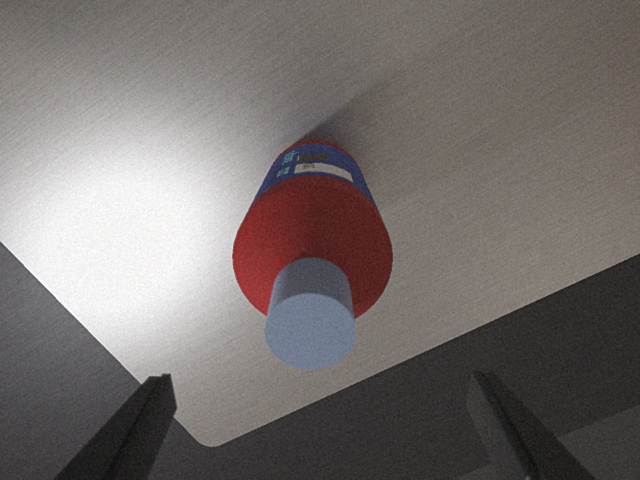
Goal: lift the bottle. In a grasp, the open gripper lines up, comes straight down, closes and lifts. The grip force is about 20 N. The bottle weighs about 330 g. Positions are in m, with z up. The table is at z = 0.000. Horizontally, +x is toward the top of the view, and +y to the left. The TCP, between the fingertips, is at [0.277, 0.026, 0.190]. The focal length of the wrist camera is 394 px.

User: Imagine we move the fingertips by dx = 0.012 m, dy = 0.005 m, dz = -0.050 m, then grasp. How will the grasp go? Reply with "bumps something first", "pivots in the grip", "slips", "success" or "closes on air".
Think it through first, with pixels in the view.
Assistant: Open fingertips: [204, 256] and [408, 254]
Their height above the table: 0.139 m
Way in: clear.
The fingers overlap it by 0.024 m from their tips.
They meet a corner or a slope.
That's too steep for friction to hold.
Answer: slips

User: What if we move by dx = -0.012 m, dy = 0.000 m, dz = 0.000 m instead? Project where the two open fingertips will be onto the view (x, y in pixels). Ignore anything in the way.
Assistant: [181, 425] and [461, 423]

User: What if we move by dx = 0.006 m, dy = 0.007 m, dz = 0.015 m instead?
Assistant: [109, 422] and [463, 419]

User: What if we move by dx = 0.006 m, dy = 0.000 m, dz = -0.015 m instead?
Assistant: [189, 333] and [451, 331]

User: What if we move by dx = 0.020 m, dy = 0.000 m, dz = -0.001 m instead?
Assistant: [163, 316] and [479, 314]

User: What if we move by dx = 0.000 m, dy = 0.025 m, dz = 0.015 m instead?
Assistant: [32, 442] and [375, 439]

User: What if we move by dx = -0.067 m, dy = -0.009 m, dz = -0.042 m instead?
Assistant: [255, 441] and [430, 440]

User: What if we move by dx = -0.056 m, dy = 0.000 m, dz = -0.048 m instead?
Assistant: [234, 408] and [407, 406]
